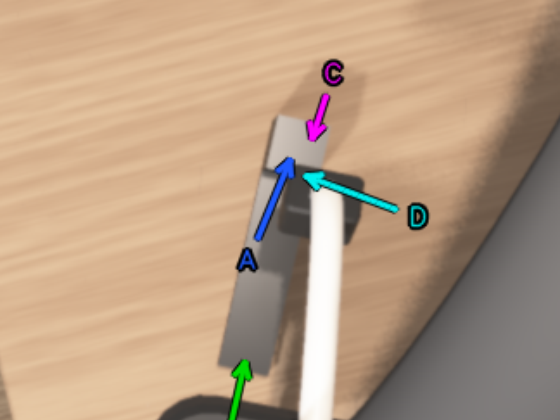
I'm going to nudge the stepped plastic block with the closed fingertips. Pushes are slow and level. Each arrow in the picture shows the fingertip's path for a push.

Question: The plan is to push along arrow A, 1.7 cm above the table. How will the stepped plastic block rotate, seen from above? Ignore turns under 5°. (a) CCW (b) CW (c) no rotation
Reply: c
